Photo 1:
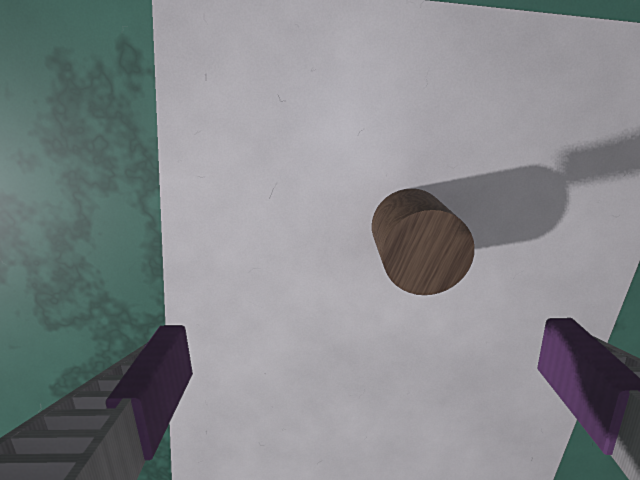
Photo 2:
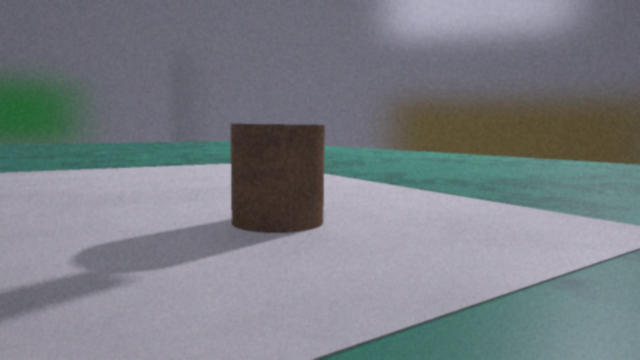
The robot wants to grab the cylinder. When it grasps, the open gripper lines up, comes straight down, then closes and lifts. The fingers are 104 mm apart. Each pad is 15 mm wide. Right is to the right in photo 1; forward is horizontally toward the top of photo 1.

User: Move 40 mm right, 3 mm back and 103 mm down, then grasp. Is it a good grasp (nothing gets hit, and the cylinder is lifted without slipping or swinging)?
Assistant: Yes

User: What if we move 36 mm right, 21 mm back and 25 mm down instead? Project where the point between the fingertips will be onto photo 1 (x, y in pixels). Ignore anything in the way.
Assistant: (450, 357)

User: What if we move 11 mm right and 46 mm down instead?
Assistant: (379, 281)
